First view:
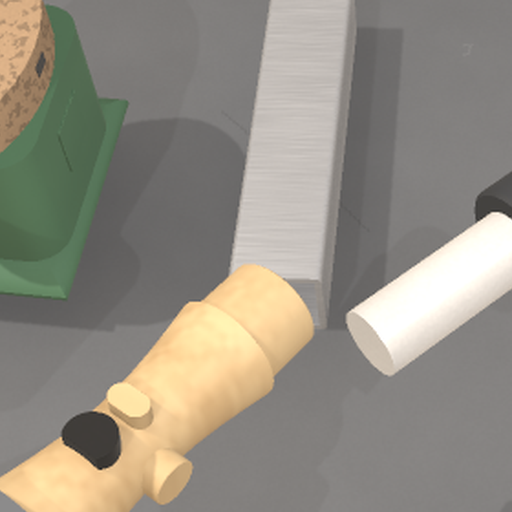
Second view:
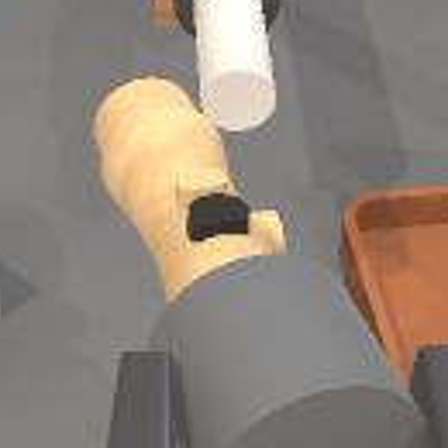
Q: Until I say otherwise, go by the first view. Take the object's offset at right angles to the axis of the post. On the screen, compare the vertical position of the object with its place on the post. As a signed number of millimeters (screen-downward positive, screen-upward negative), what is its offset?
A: -13.9 mm
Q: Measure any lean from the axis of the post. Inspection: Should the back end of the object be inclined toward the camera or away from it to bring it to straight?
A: The back end should be inclined 12.6° away from the camera.
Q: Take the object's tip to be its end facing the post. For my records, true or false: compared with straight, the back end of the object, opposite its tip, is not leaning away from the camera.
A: True
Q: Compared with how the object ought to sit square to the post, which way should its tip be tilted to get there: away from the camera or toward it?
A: Toward it
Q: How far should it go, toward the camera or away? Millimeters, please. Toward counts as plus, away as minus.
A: +6.6 mm
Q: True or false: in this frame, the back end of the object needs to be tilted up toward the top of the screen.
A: True
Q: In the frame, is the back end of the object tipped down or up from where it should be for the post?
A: down
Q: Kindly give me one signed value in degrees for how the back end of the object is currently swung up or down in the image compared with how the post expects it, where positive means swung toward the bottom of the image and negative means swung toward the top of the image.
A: +8.7°
